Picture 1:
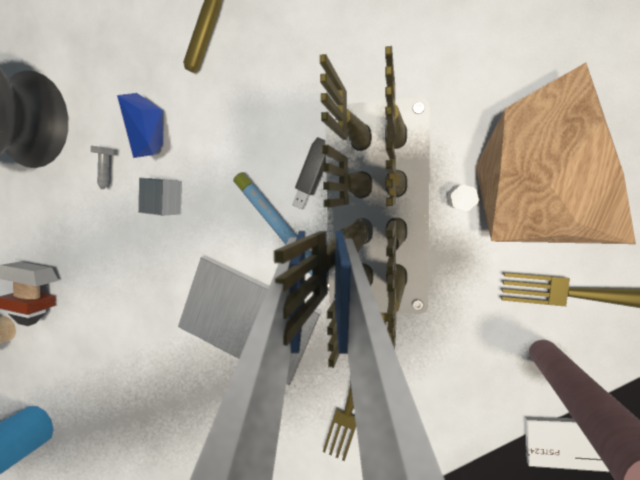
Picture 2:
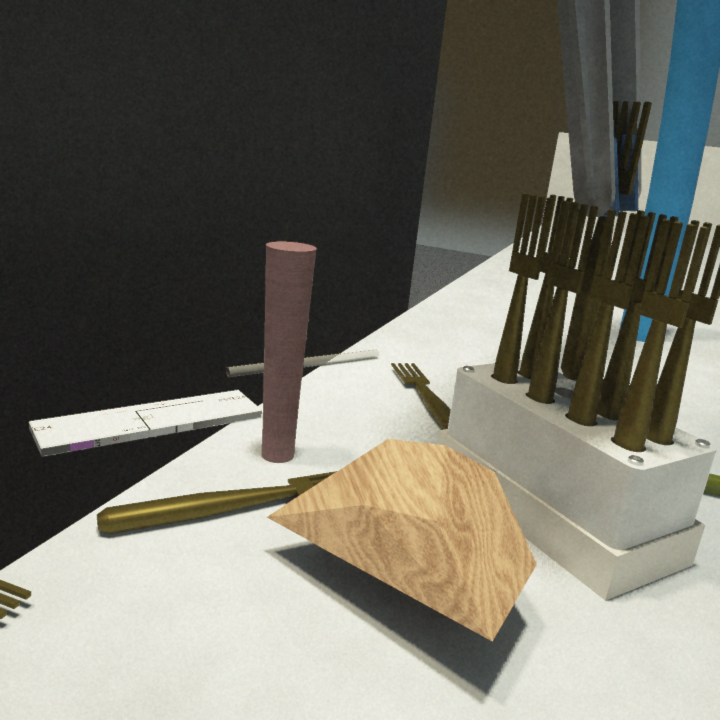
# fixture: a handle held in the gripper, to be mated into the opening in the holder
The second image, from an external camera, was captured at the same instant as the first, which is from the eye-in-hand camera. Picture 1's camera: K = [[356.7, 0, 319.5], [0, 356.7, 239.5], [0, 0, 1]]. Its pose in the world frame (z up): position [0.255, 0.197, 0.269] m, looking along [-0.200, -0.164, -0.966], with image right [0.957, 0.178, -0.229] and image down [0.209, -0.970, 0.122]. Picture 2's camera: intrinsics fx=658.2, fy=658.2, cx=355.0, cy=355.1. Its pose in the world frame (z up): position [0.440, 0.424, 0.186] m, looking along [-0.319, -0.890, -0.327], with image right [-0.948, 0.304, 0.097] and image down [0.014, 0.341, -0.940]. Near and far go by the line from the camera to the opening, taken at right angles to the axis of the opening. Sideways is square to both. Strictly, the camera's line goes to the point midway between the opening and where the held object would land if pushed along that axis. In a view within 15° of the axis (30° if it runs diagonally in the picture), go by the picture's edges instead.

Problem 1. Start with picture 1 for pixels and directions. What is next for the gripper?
It's lined up and straight, so slide it straight in.
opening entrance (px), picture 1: (362, 231)
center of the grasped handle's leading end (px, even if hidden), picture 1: (360, 232)
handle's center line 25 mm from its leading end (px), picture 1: (353, 237)
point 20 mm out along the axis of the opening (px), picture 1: (357, 235)
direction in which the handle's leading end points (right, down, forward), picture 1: [0.23, -0.12, 0.97]
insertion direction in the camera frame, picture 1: [0.23, -0.12, 0.97]
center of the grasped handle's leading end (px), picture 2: (571, 377)
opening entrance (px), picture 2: (567, 393)
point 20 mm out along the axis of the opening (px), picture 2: (575, 355)
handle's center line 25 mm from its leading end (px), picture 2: (582, 328)
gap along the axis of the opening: 8.4 mm
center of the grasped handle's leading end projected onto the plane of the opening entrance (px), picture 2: (567, 393)
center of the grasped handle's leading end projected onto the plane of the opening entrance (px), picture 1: (362, 230)
